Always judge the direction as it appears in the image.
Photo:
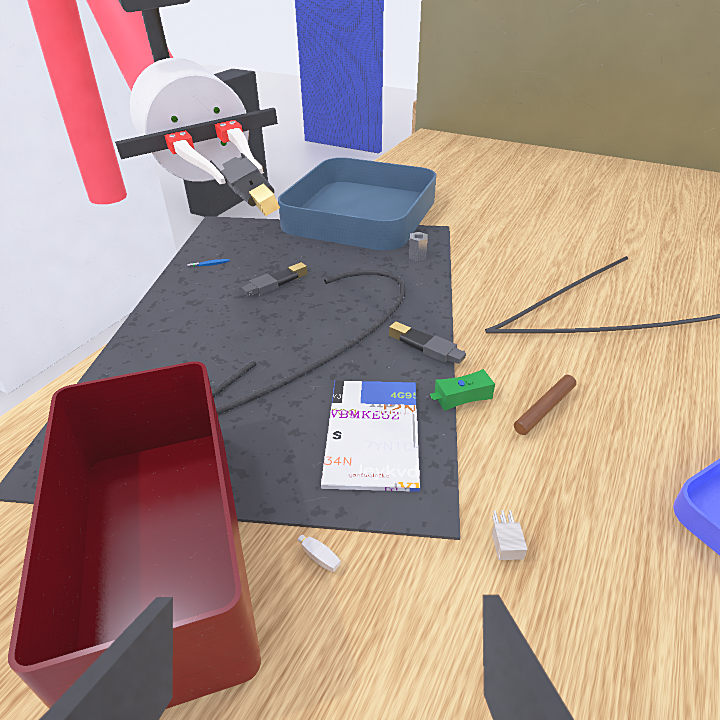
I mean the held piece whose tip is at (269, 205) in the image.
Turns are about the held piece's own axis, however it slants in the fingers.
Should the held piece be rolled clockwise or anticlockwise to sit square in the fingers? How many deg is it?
15.4° clockwise
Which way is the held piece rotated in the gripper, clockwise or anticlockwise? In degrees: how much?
15.4° anticlockwise
